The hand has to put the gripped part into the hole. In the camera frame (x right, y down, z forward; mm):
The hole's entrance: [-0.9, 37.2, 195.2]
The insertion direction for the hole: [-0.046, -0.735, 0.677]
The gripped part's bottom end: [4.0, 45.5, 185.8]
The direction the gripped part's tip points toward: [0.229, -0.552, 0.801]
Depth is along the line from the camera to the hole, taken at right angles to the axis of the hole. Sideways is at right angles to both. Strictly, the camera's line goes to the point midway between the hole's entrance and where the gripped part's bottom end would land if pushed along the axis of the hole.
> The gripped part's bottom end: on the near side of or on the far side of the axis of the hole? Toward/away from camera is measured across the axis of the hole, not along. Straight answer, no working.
Near side

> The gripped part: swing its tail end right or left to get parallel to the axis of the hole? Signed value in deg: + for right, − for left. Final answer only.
+15

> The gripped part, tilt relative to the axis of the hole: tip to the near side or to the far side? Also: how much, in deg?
13° to the far side

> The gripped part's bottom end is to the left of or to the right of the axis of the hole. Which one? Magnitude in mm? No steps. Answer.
4.3 mm right
